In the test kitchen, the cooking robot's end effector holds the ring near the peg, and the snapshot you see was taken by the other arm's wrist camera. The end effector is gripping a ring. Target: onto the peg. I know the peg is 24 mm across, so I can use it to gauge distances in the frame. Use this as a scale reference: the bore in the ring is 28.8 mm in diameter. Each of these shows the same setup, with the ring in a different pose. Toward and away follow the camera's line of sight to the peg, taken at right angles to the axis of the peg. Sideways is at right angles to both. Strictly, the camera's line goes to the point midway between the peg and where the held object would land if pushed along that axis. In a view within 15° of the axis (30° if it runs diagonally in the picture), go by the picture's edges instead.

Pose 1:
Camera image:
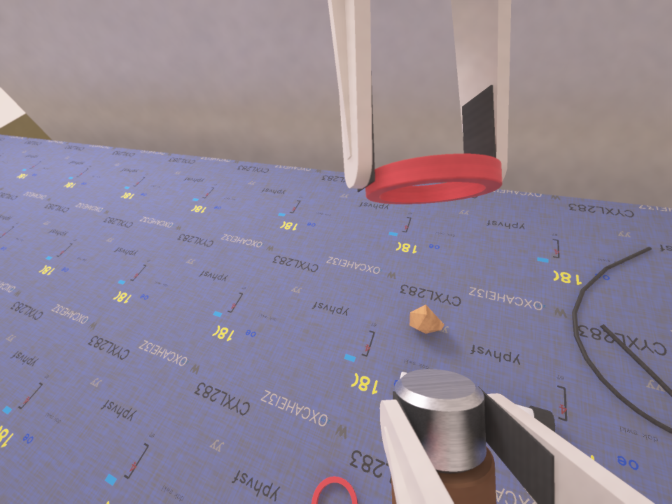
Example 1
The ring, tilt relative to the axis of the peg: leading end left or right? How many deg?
0.0°

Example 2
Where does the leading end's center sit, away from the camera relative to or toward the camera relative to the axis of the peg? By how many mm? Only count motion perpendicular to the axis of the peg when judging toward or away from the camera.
0.0 mm

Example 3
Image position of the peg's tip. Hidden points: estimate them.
[437, 382]

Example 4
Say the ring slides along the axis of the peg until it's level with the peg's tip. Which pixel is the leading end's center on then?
[437, 382]

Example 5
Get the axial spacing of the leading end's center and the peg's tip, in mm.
53.7 mm

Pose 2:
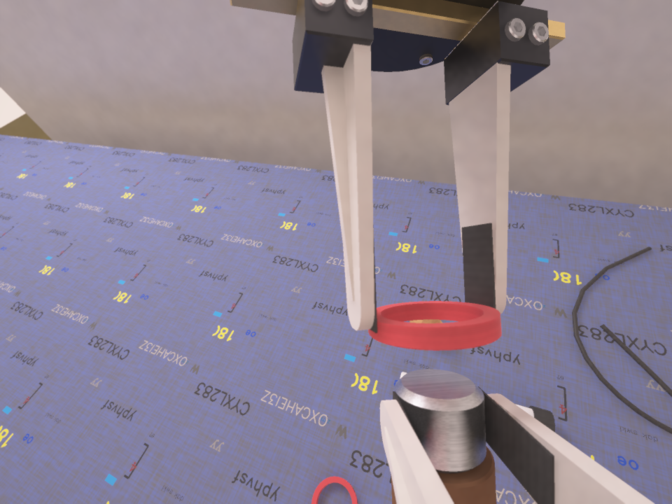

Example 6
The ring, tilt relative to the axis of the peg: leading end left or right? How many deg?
Right, 1.8°

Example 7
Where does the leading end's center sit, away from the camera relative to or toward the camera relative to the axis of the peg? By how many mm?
Away, 2.2 mm

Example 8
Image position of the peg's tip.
[437, 382]

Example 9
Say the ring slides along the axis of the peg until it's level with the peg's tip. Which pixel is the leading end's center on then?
[432, 379]

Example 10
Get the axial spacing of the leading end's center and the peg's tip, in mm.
14.1 mm

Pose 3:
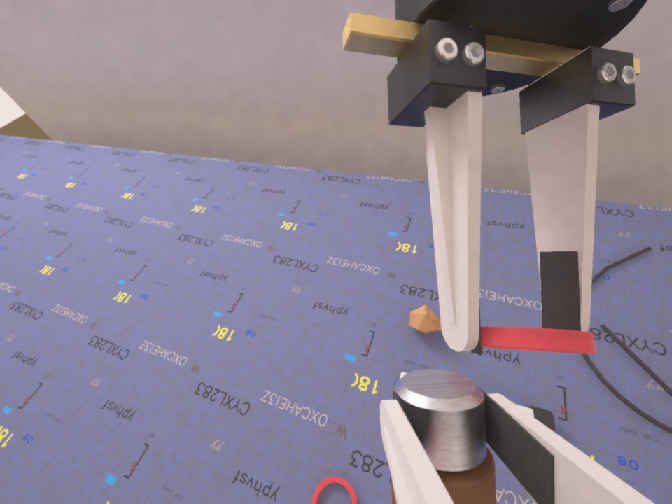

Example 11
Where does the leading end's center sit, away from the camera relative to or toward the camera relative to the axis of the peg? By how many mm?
Away, 20.9 mm

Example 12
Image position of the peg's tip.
[437, 382]

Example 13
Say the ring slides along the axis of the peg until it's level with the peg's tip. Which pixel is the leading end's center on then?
[521, 366]

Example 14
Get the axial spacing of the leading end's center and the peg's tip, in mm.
5.4 mm

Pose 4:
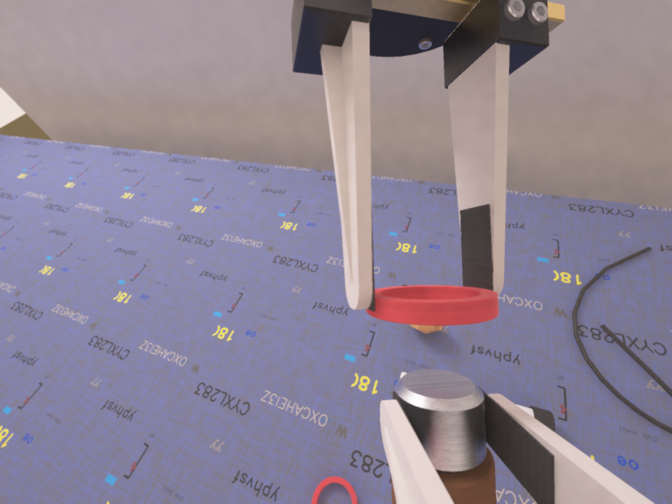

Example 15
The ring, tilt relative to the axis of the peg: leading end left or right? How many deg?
0.0°

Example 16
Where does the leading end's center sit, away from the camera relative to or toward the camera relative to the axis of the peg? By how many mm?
Away, 2.4 mm

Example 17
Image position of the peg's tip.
[437, 382]

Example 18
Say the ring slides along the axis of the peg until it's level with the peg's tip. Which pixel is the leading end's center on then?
[431, 378]

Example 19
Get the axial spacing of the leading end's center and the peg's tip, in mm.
19.8 mm
